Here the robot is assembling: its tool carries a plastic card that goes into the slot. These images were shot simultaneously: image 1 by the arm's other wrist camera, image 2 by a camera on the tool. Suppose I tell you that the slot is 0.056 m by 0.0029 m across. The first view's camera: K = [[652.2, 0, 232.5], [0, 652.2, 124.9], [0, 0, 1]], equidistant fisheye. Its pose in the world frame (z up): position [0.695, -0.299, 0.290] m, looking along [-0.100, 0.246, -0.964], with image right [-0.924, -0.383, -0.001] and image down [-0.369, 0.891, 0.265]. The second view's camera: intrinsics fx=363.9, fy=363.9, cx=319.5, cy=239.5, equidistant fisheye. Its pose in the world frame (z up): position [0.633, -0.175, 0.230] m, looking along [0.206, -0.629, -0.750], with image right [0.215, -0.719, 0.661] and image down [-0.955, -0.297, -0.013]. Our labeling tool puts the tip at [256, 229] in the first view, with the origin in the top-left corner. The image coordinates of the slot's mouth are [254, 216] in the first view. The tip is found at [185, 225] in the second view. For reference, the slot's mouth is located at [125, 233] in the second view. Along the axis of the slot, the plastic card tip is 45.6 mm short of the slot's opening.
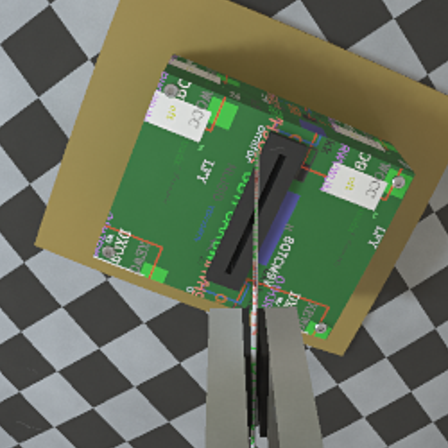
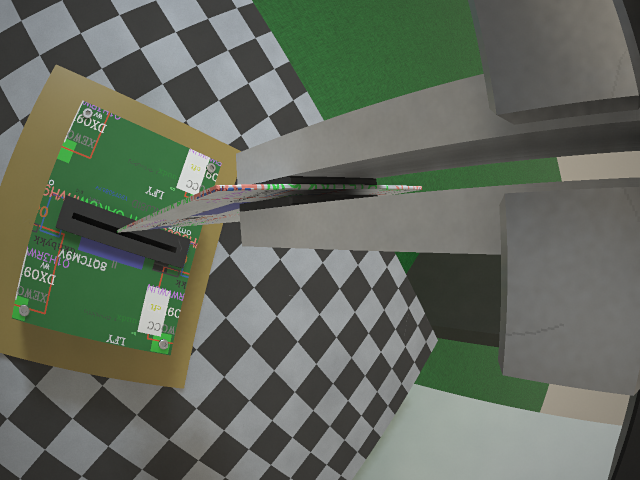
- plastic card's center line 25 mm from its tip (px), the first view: [256, 264]
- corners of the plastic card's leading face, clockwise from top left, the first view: [255, 154], [258, 154], [257, 297], [255, 297]
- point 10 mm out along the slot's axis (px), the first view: [255, 226]
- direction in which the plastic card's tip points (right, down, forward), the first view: [0.04, -0.26, 0.96]
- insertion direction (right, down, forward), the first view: [0.00, -0.27, 0.96]
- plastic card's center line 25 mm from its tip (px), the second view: [211, 218]
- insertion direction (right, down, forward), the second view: [-0.66, 0.01, 0.75]
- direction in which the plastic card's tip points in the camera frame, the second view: [-0.66, 0.05, 0.75]
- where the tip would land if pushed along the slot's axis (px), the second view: [154, 229]
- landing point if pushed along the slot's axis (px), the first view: [253, 181]

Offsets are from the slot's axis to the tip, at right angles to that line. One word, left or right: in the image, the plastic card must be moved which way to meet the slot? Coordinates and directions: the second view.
left

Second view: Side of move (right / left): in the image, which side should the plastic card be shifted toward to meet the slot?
Left

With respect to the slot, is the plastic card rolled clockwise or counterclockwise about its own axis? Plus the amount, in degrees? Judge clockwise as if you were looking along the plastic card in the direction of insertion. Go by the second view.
23° counterclockwise

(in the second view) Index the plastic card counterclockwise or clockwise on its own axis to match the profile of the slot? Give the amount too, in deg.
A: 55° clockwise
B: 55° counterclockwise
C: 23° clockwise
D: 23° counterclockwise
C

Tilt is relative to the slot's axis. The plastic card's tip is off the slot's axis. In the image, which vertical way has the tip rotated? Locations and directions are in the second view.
Down

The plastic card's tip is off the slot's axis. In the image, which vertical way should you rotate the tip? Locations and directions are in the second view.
Up

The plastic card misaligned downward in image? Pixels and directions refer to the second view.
No

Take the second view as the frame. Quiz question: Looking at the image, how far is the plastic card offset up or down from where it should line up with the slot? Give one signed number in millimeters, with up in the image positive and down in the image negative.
+2 mm
